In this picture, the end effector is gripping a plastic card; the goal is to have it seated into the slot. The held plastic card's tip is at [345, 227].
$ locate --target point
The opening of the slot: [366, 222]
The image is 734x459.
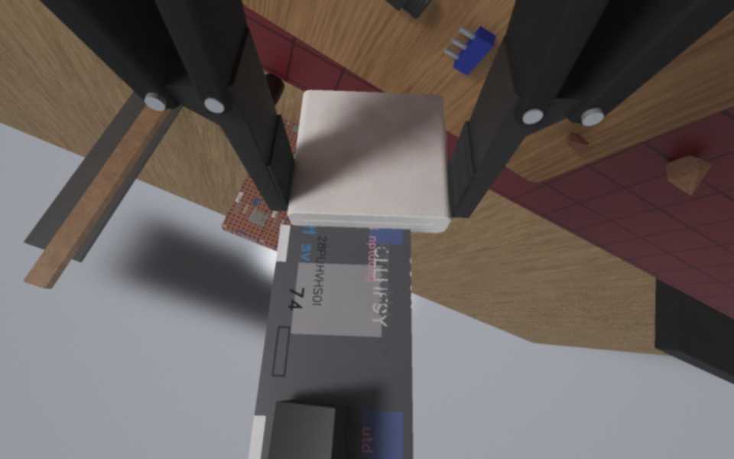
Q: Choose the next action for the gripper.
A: Shift the plastic card 8.7 mm to the right. Then push it straight in.

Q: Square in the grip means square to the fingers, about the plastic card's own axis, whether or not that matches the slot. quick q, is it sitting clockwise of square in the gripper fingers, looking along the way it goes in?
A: yes

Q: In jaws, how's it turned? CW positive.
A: +28°
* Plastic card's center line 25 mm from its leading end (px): [341, 286]
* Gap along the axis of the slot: 2.8 mm
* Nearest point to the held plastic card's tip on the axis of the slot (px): [366, 228]
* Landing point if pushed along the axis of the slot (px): [346, 221]
